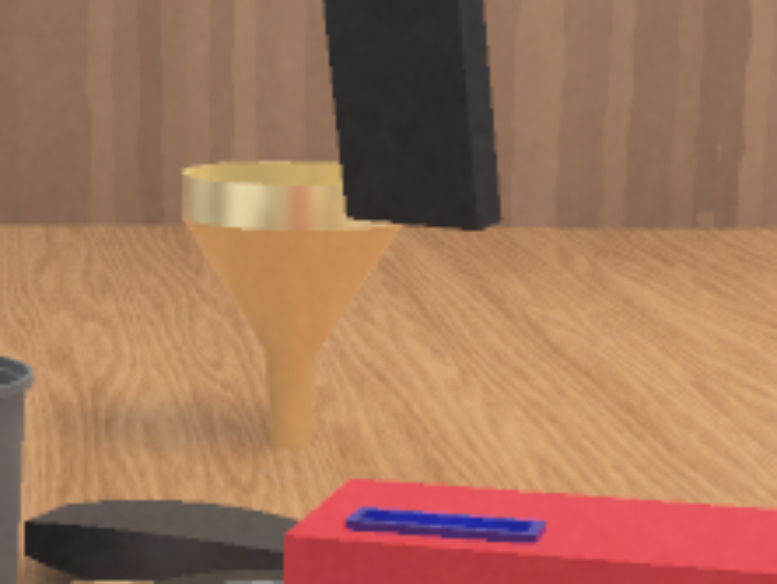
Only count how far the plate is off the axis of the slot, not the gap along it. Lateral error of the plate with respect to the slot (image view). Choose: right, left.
Left
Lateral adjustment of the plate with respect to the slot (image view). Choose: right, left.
Right
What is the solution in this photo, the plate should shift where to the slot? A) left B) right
B
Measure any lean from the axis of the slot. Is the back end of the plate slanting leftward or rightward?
It slants leftward.
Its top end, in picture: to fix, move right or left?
right
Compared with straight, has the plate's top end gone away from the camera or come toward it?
Toward
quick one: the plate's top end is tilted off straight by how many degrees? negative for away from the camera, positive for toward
+7.0°
